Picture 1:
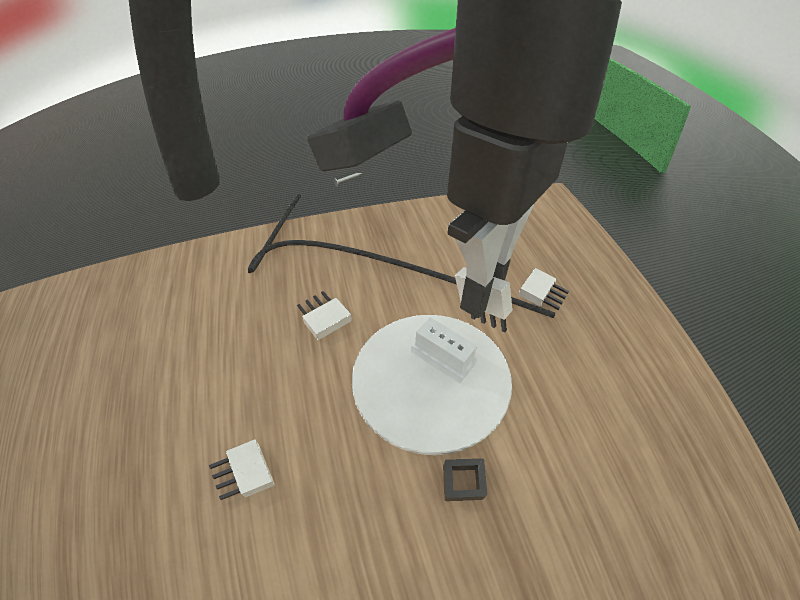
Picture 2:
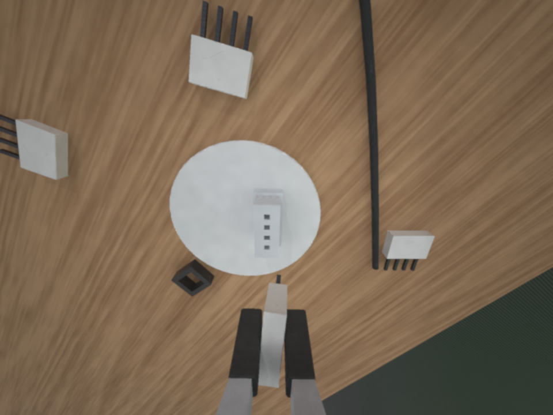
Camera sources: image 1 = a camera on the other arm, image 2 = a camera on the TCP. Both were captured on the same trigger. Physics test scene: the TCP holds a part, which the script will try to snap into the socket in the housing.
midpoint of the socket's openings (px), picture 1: (446, 338)
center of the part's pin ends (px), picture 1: (488, 324)
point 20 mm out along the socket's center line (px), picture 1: (449, 321)
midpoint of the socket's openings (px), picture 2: (266, 233)
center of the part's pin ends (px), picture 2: (276, 295)
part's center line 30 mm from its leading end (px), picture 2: (272, 334)
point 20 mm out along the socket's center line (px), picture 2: (265, 251)
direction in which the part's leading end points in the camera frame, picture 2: [0.06, -0.14, 0.99]
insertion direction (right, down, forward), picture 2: [0.00, -0.42, 0.91]
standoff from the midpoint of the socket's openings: 29.1 mm
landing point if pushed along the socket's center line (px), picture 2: (277, 262)
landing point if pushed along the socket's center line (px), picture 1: (481, 349)
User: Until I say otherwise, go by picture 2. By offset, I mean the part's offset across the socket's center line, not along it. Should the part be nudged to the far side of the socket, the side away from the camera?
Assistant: No
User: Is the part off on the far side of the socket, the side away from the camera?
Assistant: Yes
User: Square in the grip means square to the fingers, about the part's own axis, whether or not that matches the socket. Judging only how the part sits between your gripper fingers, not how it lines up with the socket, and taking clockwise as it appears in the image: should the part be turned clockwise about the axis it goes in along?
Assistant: No
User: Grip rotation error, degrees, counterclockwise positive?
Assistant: -4°
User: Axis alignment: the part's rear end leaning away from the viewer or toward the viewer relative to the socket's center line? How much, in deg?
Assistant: toward, 17°
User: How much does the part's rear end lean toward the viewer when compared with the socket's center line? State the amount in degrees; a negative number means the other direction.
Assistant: 17
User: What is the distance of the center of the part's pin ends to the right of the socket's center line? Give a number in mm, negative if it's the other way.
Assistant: 7.9
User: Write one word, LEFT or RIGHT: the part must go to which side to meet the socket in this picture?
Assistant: LEFT
